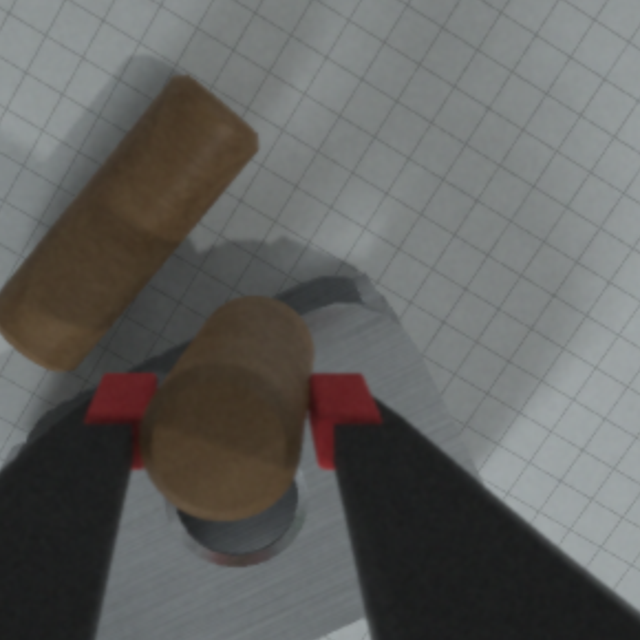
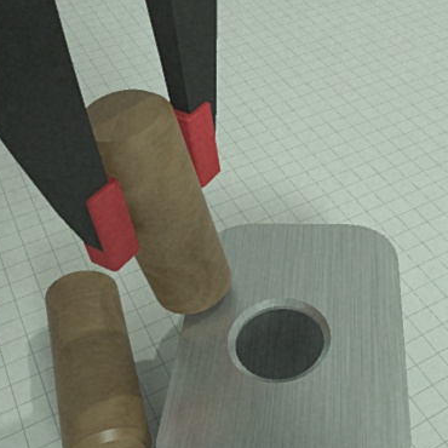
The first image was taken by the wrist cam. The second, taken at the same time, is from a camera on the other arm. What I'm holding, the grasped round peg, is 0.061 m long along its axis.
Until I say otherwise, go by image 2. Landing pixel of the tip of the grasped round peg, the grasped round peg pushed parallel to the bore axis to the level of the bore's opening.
[195, 288]

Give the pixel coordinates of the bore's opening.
[279, 338]

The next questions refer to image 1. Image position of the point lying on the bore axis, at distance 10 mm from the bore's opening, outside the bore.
[236, 522]

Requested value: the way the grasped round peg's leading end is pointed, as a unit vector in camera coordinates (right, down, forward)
[0.10, -0.19, 0.98]

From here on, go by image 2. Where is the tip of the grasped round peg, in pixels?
[195, 286]

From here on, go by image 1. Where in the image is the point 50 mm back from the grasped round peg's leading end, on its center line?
[227, 424]

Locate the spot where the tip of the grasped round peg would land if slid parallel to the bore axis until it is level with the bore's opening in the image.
[255, 350]

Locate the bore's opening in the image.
[236, 501]

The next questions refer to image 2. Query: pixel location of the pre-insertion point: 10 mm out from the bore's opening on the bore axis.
[276, 314]

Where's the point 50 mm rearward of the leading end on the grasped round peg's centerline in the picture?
[137, 154]

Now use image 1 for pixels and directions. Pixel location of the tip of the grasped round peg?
[255, 351]

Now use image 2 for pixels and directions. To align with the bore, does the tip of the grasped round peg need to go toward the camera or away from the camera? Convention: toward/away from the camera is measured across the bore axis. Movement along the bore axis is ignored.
Toward

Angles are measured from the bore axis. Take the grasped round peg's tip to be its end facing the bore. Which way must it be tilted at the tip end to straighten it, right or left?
left

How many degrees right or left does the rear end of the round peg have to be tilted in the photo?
6° right.

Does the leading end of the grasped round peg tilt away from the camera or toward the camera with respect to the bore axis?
Away

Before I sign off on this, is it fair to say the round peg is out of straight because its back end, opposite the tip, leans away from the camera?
No

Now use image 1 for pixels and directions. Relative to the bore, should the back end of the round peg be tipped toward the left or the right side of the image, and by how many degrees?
Toward the right side, 6 degrees

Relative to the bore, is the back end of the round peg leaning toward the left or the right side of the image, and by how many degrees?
Toward the left side, 6 degrees
